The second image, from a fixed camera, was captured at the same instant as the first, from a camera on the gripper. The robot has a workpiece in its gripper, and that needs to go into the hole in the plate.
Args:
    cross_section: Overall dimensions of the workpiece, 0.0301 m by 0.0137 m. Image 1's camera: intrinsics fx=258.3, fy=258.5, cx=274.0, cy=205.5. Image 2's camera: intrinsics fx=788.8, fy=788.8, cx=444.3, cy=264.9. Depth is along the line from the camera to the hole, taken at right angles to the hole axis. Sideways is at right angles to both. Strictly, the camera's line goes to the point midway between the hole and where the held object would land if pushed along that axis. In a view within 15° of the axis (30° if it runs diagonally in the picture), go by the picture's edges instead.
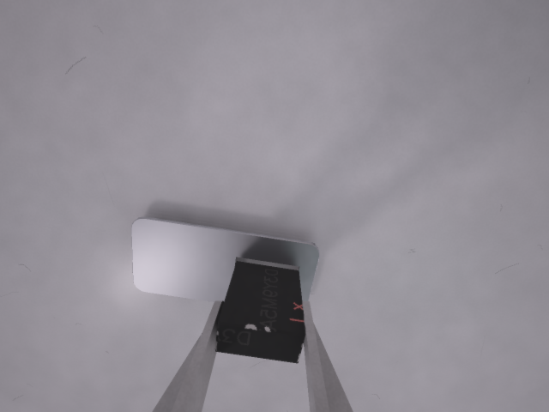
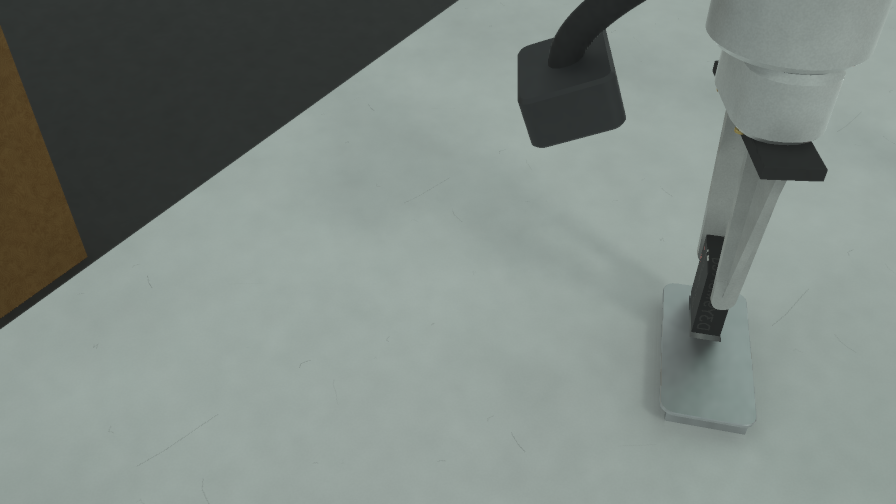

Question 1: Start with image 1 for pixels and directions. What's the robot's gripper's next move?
It's lined up and straight, so push it straight in.
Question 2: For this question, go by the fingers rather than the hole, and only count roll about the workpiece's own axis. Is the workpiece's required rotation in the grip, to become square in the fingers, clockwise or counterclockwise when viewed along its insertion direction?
Counterclockwise
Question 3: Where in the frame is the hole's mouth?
x=265, y=274
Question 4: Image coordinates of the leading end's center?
x=265, y=276
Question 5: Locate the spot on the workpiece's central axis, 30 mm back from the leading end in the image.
x=261, y=324
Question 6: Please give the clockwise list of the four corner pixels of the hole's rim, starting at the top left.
x=235, y=256, x=299, y=266, x=294, y=291, x=232, y=282
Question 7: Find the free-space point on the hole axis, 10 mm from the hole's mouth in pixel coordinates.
x=264, y=287
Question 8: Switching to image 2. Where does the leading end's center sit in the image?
x=704, y=314
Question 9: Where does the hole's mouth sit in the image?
x=704, y=317
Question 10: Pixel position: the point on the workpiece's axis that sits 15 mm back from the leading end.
x=711, y=292
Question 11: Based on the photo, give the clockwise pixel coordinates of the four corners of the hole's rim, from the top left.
x=689, y=295, x=718, y=299, x=720, y=342, x=689, y=337
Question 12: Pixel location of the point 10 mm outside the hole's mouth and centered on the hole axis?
x=708, y=303
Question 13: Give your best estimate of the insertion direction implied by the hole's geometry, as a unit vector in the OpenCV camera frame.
[0.00, 0.76, 0.65]
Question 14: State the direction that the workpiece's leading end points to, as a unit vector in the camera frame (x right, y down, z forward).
[0.00, 0.76, 0.65]
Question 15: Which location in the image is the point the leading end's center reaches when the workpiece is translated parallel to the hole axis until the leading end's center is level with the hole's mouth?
x=703, y=317
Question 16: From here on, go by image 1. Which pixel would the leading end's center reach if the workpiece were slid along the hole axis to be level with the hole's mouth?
x=266, y=274
